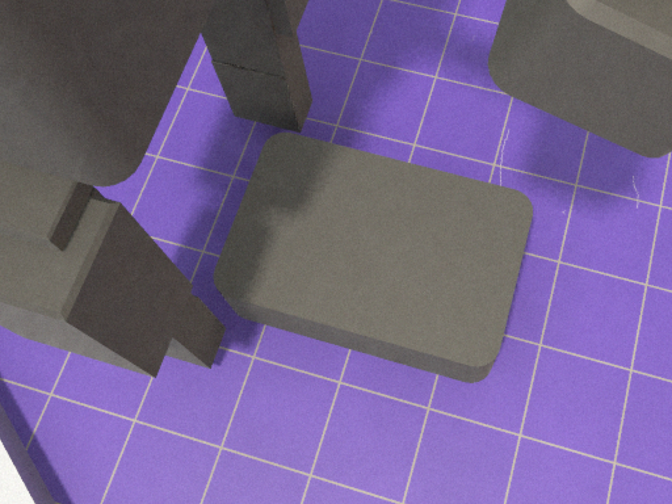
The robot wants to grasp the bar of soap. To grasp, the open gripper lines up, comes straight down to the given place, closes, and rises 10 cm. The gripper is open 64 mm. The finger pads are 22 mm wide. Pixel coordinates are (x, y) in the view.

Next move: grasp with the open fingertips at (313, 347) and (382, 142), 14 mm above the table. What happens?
It's held firmly, and lifts cleanly.
